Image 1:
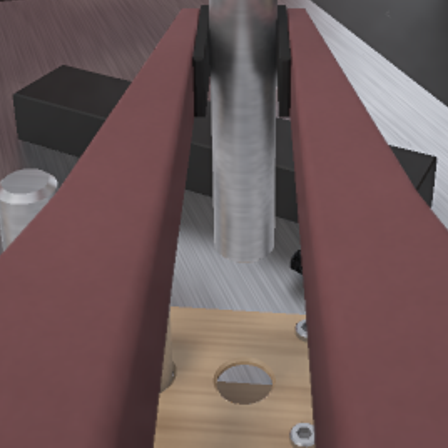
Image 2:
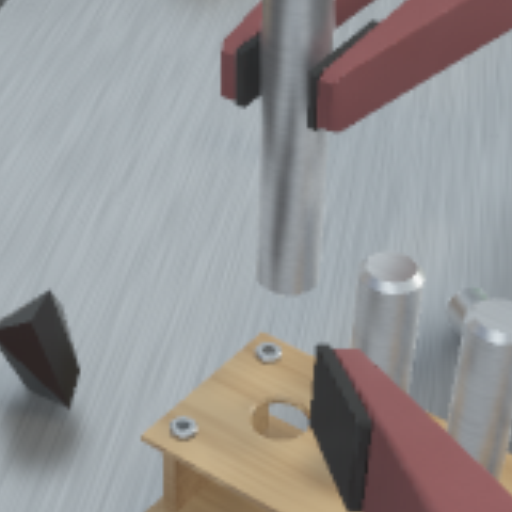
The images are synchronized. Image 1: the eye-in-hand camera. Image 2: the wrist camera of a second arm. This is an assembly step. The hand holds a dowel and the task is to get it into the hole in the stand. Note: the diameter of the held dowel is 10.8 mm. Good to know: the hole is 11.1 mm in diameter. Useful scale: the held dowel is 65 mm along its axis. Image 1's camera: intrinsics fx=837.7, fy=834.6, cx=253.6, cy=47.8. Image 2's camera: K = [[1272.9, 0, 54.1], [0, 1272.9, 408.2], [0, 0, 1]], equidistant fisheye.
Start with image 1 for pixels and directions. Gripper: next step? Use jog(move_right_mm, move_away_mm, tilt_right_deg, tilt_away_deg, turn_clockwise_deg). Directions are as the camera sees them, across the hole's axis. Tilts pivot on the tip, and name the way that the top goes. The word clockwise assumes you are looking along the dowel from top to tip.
jog(0.1, 0.0, 0, 0, 0)

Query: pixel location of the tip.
x=244, y=248

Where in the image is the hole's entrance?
x=244, y=380

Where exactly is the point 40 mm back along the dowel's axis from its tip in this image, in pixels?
x=243, y=47

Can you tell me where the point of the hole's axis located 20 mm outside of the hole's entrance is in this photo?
x=244, y=299

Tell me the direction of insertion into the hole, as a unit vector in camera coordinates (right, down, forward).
[-0.01, 0.91, 0.41]

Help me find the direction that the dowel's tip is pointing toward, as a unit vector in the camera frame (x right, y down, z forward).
[0.00, 0.91, 0.40]

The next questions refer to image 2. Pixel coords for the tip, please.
x=287, y=281

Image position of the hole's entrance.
x=280, y=417

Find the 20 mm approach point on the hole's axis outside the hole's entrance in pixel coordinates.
x=284, y=334

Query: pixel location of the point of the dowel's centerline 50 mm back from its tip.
x=298, y=14

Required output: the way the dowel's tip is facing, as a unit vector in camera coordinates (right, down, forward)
[0.07, 0.73, 0.68]

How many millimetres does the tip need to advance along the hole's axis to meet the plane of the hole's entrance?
32 mm

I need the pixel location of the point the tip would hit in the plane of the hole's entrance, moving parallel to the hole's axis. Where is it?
x=280, y=417

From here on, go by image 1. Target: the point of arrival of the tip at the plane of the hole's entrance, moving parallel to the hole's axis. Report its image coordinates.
x=244, y=380

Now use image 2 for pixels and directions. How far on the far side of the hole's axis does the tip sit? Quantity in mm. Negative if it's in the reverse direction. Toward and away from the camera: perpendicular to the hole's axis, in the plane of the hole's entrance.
0
